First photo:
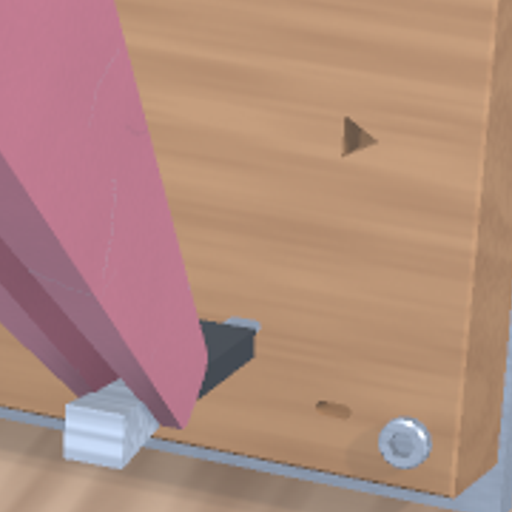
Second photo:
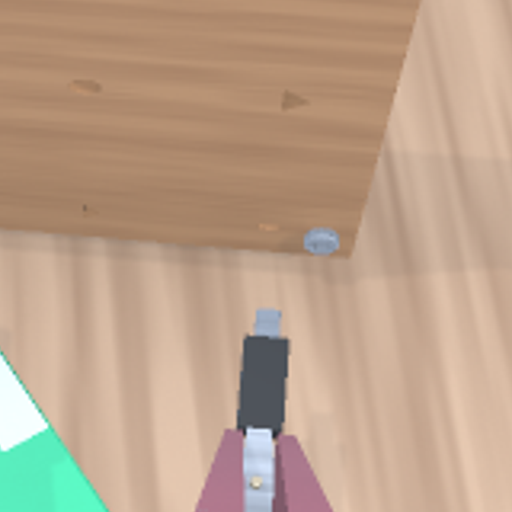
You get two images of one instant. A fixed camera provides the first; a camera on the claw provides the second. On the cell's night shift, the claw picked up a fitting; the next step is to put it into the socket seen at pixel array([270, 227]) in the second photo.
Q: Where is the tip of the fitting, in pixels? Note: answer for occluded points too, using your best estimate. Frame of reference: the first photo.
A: (245, 323)
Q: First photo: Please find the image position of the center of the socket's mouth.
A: (333, 410)
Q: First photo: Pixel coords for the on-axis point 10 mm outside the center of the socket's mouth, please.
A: (298, 435)
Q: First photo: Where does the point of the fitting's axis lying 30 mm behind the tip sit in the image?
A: (125, 413)
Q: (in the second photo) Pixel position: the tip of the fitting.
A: (268, 310)
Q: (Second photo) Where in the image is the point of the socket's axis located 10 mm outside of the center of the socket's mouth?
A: (266, 278)
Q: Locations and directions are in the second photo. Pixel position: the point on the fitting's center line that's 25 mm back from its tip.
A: (256, 471)
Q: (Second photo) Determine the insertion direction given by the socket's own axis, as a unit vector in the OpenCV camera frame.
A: [0.14, -0.89, 0.44]
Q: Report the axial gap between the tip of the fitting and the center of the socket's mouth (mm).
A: 26.9 mm
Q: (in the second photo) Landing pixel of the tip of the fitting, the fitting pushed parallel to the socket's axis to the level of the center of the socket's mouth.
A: (279, 160)
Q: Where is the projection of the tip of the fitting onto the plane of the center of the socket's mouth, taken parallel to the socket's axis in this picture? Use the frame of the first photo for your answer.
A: (342, 257)
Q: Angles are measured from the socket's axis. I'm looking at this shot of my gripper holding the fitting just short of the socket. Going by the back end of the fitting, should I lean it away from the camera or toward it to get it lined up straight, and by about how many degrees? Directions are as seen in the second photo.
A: Toward the camera, 2°
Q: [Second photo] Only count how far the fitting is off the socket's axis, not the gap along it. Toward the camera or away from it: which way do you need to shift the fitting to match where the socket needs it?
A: Away
